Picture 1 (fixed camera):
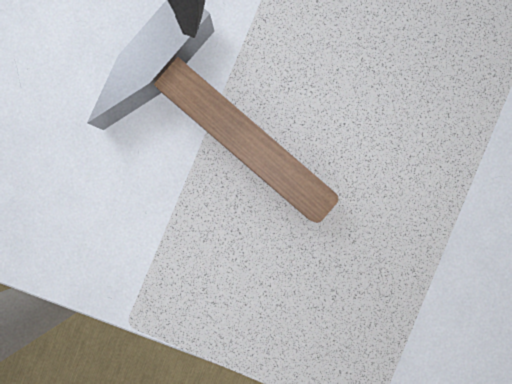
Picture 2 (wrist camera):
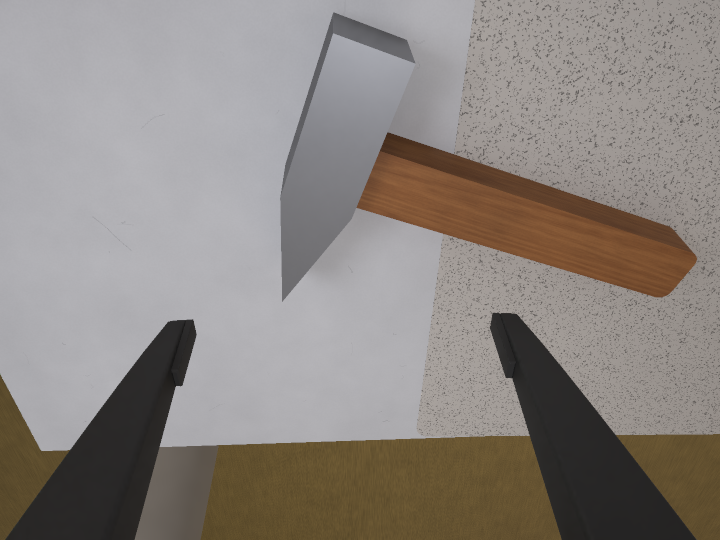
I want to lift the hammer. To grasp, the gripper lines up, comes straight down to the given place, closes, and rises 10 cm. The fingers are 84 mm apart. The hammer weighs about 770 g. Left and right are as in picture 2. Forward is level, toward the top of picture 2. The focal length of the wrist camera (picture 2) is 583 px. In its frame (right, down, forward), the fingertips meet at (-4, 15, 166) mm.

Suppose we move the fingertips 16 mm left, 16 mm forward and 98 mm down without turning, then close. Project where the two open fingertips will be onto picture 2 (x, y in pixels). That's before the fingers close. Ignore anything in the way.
(194, 132) and (403, 130)

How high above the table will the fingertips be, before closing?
18 mm

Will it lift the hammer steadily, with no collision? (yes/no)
yes
